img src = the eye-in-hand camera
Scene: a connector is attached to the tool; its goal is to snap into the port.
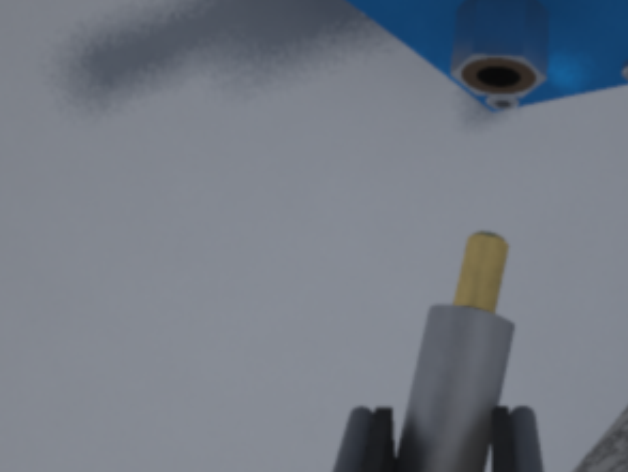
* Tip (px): (489, 236)
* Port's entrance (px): (498, 76)
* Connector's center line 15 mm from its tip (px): (465, 348)
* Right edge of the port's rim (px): (520, 78)
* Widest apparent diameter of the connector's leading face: 30 px
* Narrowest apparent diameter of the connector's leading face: 9 px
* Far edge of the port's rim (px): (497, 87)
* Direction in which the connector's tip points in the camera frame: [0.20, -0.95, 0.25]
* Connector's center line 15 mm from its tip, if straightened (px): (482, 350)
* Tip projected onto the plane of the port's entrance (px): (499, 84)
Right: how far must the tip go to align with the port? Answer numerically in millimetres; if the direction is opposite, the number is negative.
-0.3
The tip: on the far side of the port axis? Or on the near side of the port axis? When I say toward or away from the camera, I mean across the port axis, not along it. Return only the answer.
Far side
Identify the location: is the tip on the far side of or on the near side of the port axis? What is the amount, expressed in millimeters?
2.2 mm to the far side
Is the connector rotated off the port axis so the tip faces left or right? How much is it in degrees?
8.0 degrees right
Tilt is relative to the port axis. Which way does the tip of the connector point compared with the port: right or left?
Right
